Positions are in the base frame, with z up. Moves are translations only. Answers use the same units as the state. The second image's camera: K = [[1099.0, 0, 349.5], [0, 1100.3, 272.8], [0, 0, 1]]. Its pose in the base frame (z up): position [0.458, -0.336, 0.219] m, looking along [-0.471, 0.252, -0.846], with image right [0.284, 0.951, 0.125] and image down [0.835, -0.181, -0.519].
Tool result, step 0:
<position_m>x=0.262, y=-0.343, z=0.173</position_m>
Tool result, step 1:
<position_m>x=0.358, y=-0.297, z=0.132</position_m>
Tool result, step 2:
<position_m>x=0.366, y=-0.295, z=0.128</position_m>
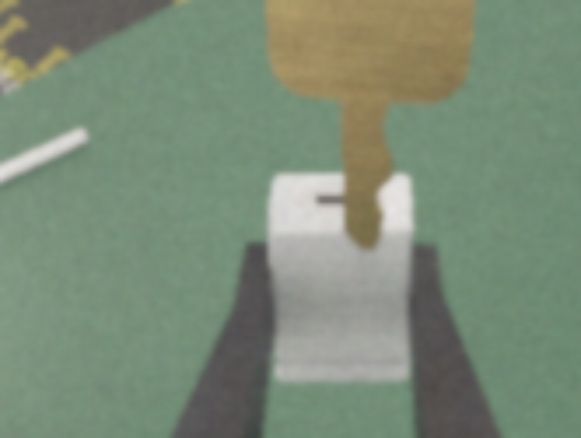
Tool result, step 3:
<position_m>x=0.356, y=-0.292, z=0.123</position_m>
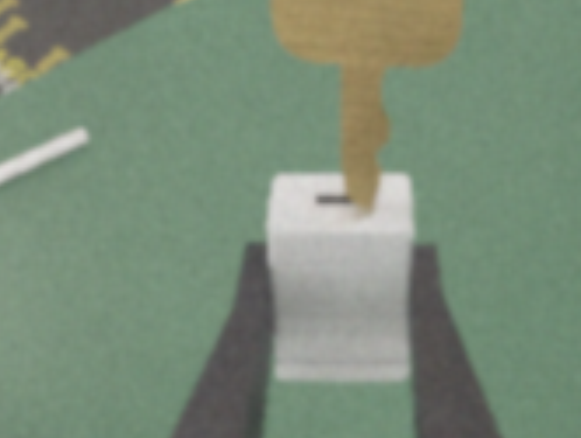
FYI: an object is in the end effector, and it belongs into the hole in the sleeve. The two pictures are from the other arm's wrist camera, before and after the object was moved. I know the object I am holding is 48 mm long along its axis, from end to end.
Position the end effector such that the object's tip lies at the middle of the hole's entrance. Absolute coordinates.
x=0.353, y=-0.295, z=0.122

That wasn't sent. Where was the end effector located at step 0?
x=0.262, y=-0.343, z=0.173
